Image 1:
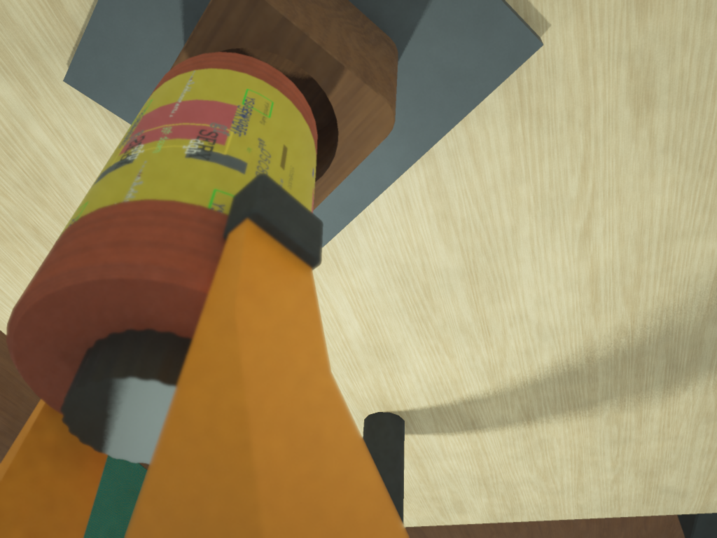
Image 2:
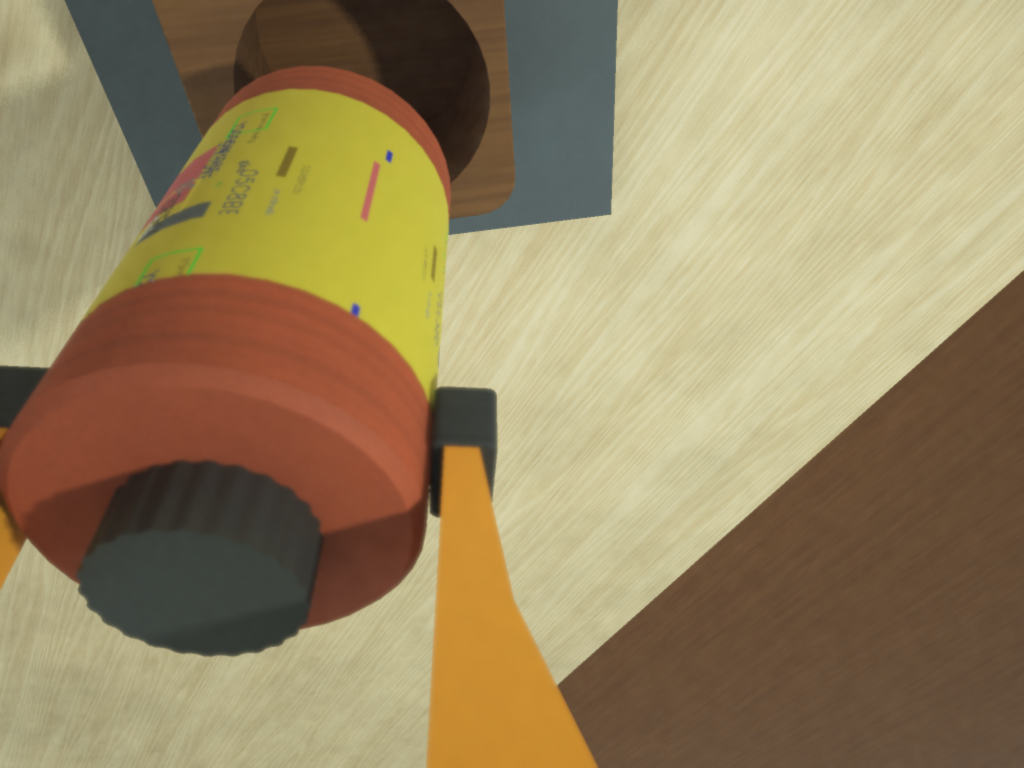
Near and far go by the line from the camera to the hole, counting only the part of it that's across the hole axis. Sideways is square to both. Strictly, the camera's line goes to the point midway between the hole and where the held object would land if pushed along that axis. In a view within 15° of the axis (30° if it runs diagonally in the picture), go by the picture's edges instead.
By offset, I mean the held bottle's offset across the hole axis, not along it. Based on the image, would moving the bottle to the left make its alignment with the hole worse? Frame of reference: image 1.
Yes
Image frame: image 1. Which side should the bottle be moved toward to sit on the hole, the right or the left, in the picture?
right
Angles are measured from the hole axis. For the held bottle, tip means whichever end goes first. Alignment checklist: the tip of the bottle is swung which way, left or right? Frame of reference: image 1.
left
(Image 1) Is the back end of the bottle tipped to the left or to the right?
right
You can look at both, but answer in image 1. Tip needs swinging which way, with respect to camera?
Toward the camera.
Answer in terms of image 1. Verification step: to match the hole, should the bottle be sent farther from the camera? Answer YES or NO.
YES
